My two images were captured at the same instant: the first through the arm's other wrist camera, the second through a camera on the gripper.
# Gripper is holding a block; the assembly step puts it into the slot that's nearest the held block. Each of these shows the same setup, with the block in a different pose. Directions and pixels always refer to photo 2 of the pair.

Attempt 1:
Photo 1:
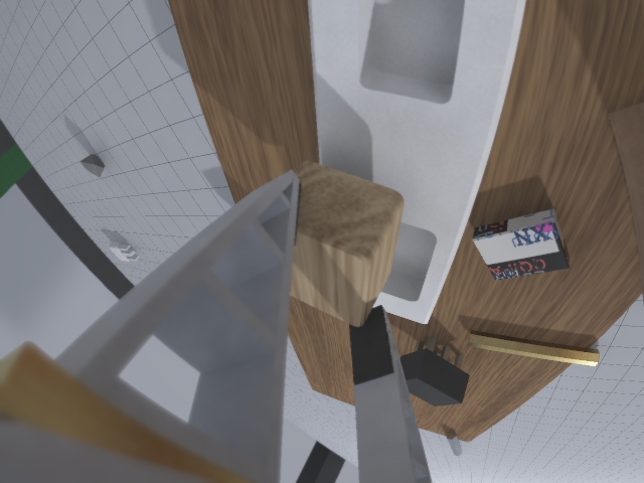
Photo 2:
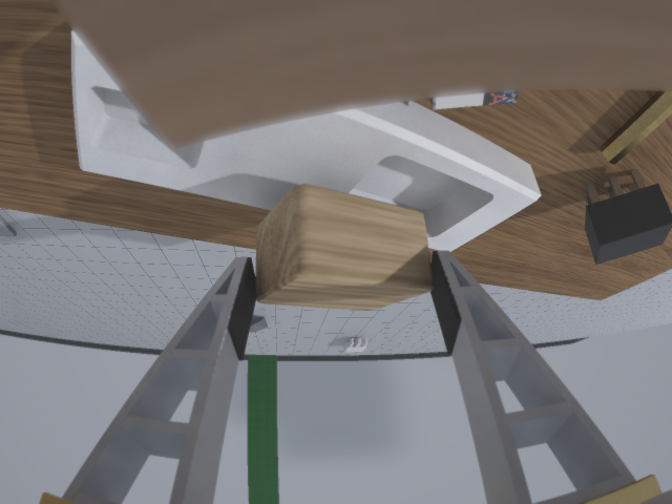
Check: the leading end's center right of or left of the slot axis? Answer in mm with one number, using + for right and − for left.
-25.7
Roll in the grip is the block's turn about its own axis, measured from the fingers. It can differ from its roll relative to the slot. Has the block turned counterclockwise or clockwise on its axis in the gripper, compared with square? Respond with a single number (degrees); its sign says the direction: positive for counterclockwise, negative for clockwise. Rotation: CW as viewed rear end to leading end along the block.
-32
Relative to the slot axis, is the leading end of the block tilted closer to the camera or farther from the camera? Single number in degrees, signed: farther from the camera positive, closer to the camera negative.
-6
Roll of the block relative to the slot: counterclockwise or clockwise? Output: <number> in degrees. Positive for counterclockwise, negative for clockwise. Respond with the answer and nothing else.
-2
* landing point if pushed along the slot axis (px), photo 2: (338, 204)
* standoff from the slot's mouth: 5.7 mm

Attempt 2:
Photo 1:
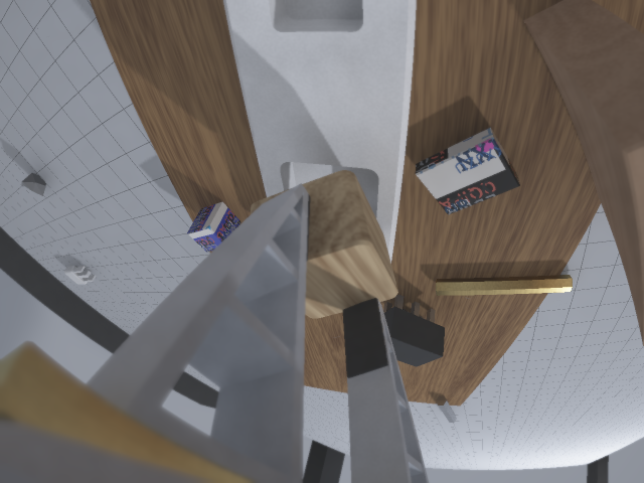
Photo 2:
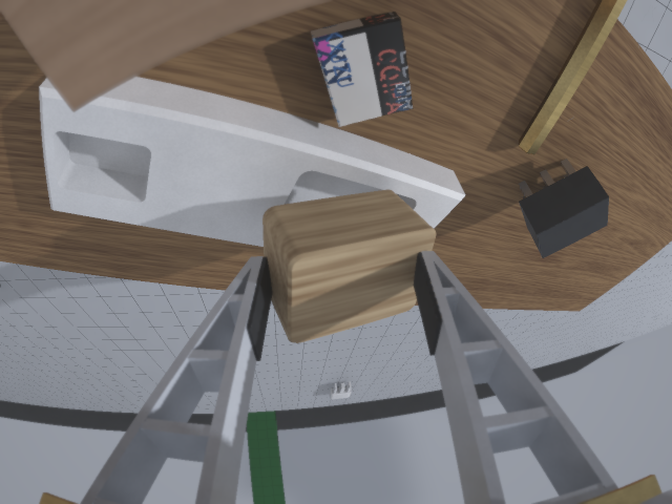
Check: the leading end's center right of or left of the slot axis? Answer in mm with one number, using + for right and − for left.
-6.4
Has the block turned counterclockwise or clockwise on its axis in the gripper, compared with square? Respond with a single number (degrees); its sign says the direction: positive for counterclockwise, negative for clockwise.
-8
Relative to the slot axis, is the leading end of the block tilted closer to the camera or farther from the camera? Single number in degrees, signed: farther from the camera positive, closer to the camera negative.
12
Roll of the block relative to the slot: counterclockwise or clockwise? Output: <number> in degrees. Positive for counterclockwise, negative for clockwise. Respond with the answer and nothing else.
17
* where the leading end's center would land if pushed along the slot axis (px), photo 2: (324, 213)
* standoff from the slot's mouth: 12.4 mm

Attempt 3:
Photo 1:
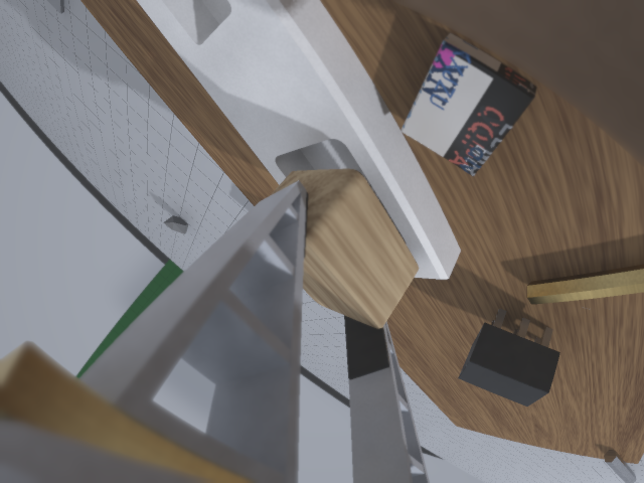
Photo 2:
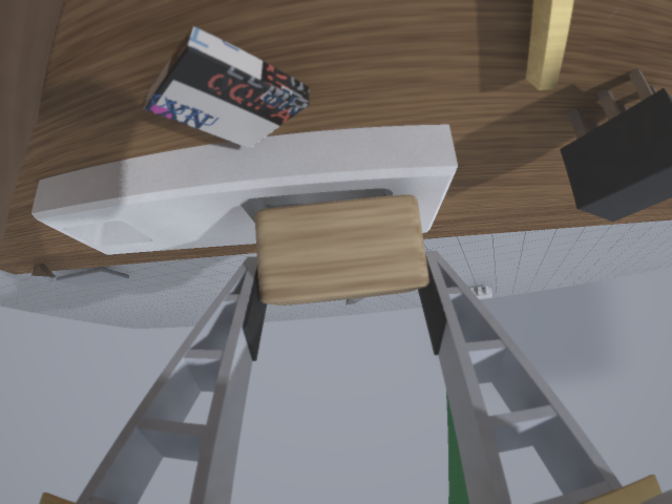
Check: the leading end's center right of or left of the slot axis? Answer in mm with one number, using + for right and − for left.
5.2
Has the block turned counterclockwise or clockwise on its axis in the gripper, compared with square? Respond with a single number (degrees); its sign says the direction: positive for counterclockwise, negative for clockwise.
0
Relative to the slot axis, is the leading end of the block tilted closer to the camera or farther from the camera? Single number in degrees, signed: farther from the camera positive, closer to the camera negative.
-7
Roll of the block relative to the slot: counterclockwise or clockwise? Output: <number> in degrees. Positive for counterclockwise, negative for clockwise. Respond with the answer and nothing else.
-3
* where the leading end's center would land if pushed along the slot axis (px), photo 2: (336, 206)
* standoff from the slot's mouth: 3.4 mm

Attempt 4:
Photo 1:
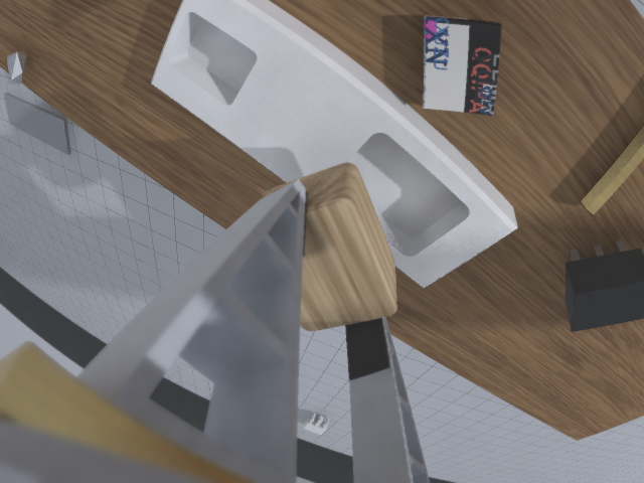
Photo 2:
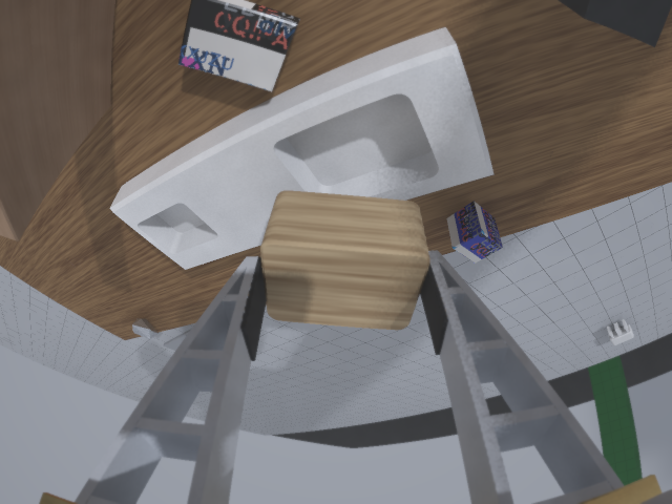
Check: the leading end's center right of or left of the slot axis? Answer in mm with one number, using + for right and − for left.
-4.0
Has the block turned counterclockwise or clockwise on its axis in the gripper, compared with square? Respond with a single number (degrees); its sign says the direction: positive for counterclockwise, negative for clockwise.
-6
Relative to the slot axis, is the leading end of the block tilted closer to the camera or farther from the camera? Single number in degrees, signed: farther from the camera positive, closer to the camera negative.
11
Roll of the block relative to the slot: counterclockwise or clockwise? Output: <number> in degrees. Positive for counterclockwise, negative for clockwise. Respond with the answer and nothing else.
-30
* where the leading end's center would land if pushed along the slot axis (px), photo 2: (345, 203)
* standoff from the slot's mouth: 15.6 mm
